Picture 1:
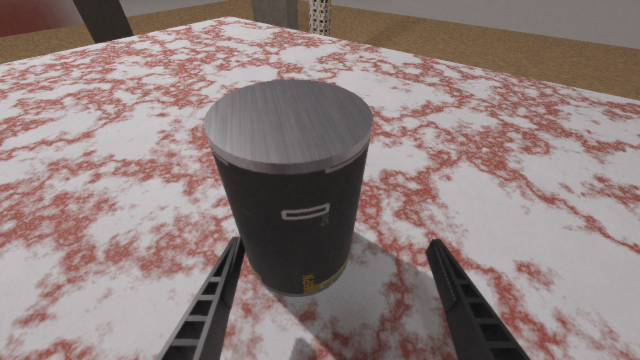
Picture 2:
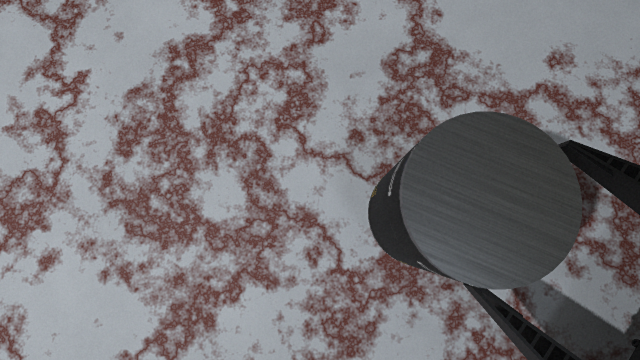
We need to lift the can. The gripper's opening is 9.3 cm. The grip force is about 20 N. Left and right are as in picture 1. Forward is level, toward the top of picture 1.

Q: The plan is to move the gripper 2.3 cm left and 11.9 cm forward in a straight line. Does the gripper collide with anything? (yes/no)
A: yes
